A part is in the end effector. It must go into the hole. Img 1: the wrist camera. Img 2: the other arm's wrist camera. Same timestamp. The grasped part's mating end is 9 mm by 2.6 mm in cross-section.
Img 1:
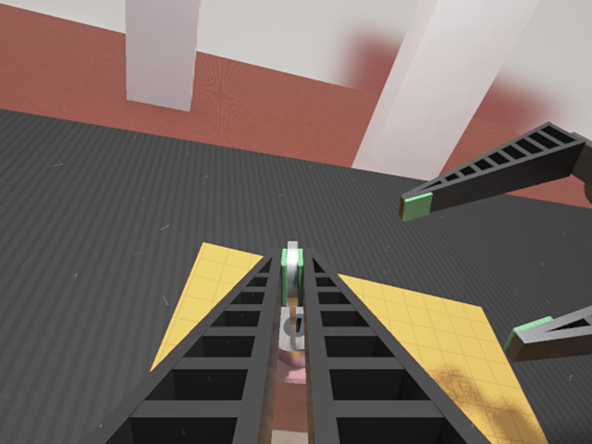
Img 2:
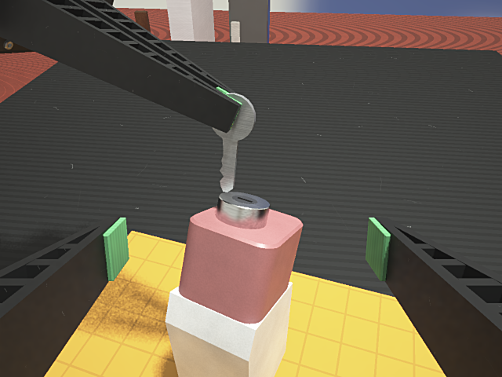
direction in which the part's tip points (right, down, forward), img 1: [0.00, 0.83, 0.56]
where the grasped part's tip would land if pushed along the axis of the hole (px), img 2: (225, 193)
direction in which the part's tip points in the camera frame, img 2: [-0.11, 0.91, 0.40]
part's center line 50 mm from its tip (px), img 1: (292, 262)
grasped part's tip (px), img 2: (225, 191)
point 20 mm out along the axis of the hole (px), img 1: (290, 295)
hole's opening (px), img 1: (298, 325)
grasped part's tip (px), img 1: (293, 344)

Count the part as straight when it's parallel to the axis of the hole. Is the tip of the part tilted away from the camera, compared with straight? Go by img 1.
Yes

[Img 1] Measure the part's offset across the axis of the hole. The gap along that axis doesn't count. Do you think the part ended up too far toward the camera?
Yes
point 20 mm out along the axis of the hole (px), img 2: (251, 166)

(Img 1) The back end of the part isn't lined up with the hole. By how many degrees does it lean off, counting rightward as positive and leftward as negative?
+10°

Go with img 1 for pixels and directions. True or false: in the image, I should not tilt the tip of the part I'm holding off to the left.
True
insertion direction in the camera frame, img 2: [-0.19, 0.95, 0.24]
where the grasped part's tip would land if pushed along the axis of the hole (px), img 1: (293, 346)

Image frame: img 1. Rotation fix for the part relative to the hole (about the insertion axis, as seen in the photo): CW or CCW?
CW

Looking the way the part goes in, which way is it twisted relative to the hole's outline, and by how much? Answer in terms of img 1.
Counterclockwise, 10°

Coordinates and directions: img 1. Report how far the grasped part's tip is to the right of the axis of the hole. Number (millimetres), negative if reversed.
-4.7
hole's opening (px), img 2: (244, 199)
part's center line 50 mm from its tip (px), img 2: (233, 106)

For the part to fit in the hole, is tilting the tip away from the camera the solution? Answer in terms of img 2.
No
